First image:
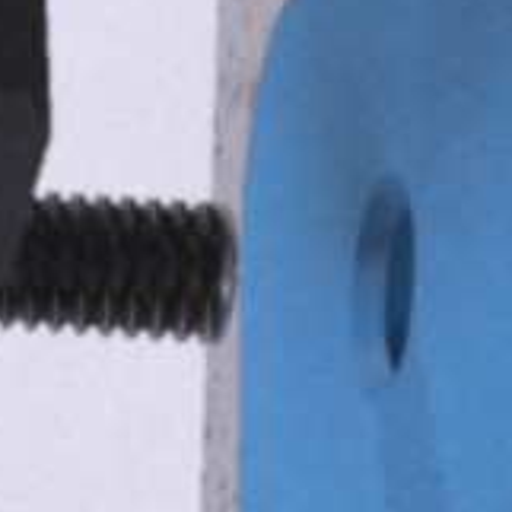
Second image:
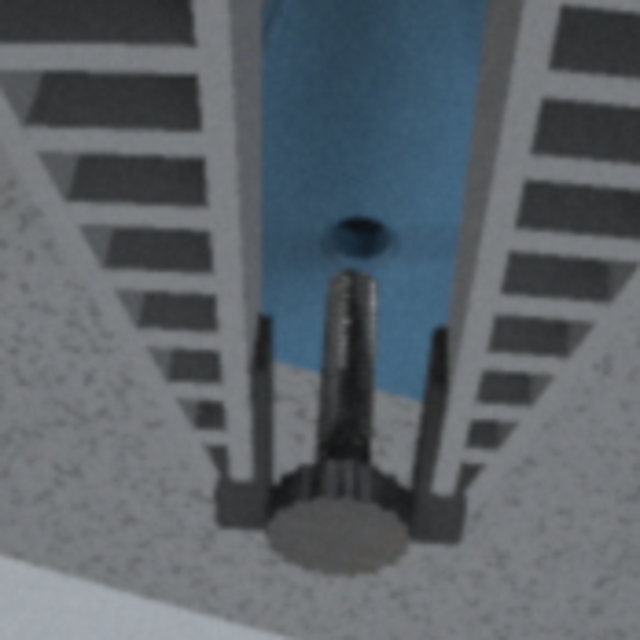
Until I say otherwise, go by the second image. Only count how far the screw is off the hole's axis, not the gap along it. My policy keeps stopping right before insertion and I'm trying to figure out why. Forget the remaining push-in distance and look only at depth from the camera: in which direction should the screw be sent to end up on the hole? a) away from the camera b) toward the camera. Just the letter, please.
b
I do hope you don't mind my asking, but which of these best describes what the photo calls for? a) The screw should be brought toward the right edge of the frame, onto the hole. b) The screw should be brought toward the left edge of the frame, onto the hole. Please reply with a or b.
a
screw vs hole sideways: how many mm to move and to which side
1 mm, right
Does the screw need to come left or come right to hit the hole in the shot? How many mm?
Right, 1 mm
